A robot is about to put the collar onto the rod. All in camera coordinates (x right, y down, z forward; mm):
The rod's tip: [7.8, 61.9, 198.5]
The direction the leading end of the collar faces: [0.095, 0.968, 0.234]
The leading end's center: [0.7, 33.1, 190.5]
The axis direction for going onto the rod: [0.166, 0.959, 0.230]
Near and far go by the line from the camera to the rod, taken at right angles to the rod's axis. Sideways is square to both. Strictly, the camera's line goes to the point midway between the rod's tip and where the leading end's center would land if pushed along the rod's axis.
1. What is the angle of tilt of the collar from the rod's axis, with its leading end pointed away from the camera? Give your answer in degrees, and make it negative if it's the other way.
0
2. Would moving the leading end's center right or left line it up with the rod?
Right
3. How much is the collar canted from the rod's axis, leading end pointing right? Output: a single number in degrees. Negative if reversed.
-4
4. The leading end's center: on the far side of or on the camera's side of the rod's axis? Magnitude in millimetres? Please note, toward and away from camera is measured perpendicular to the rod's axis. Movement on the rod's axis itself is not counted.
0.9 mm to the camera's side
